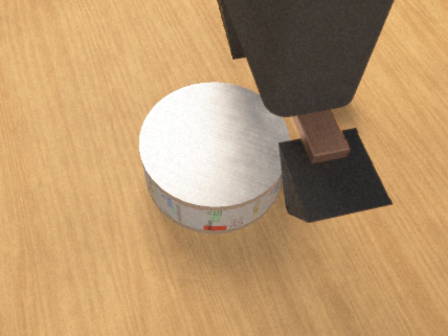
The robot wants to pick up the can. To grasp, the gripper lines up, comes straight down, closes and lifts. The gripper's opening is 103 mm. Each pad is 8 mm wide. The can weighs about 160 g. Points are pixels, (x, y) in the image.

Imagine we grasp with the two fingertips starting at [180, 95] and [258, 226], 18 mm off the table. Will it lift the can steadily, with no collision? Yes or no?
Yes
